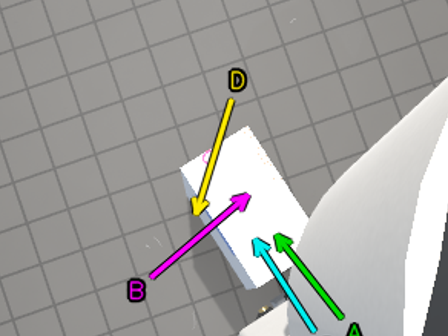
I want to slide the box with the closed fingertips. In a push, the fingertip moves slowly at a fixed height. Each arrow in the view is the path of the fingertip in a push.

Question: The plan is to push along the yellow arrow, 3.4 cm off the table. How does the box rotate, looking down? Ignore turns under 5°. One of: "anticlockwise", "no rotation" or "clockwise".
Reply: anticlockwise
